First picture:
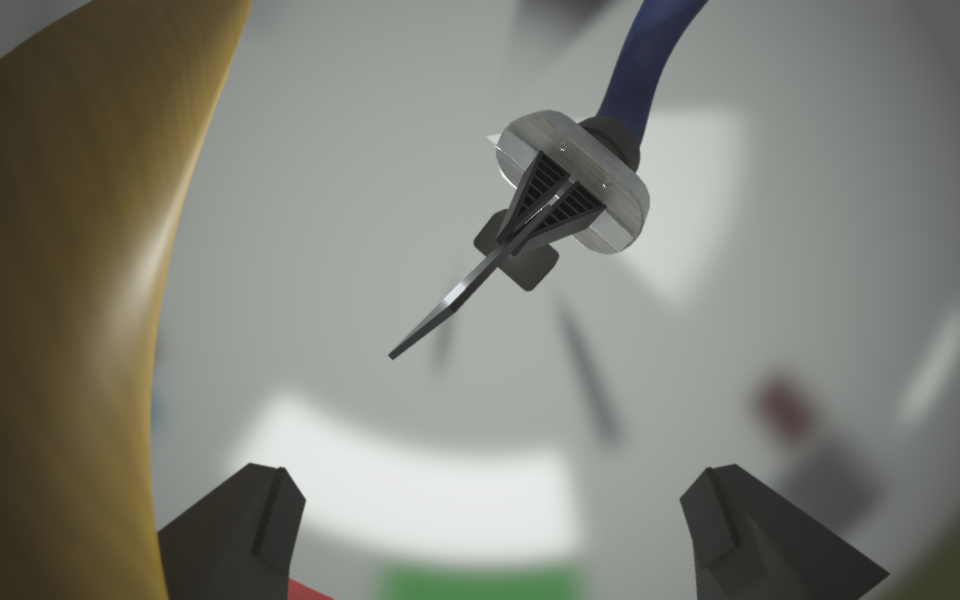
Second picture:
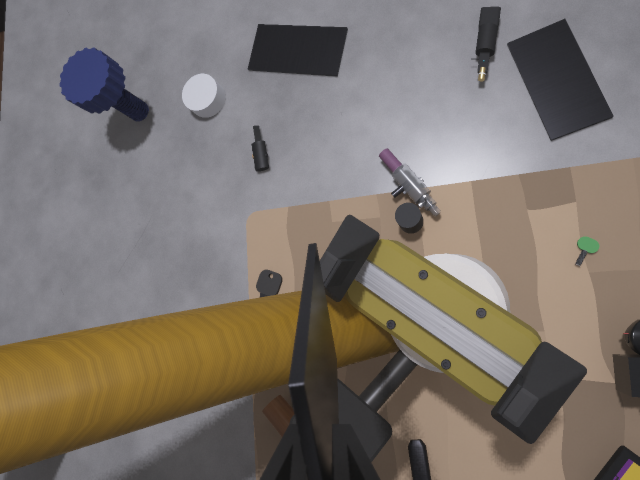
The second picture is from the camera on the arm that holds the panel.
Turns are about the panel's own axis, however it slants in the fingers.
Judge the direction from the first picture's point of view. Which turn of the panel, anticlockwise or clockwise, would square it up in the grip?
Anticlockwise
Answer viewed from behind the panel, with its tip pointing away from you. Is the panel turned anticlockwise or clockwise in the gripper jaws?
Anticlockwise
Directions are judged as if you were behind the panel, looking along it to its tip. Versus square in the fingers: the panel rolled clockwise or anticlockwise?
Anticlockwise
